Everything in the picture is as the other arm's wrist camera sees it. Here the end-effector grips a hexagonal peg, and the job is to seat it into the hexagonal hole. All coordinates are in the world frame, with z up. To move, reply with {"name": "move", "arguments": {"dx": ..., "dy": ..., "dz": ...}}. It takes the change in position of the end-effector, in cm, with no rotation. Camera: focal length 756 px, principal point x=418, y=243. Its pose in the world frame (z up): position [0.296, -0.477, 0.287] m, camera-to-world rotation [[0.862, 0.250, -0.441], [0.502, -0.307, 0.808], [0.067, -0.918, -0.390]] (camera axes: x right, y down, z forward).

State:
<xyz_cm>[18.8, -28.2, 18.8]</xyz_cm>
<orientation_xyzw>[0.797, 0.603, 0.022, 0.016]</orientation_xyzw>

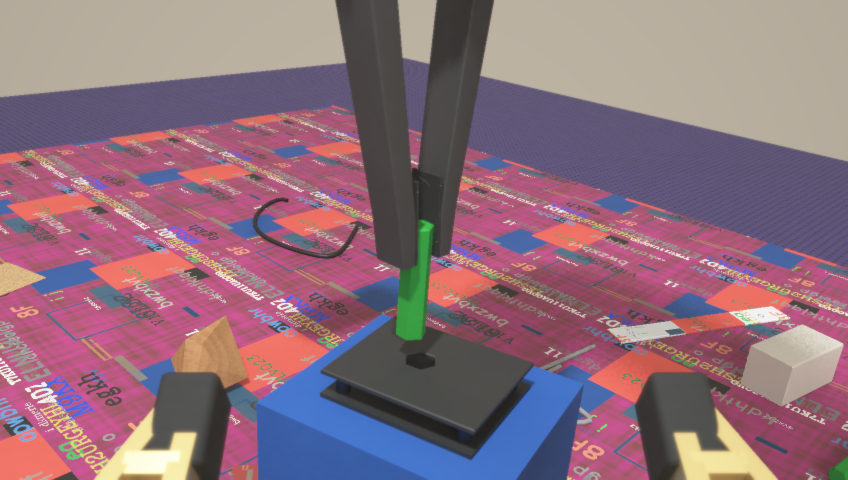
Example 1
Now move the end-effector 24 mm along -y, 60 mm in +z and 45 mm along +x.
{"name": "move", "arguments": {"dx": 4.5, "dy": -2.4, "dz": 6.0}}
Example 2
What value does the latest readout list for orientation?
[0.797, 0.603, 0.022, 0.016]
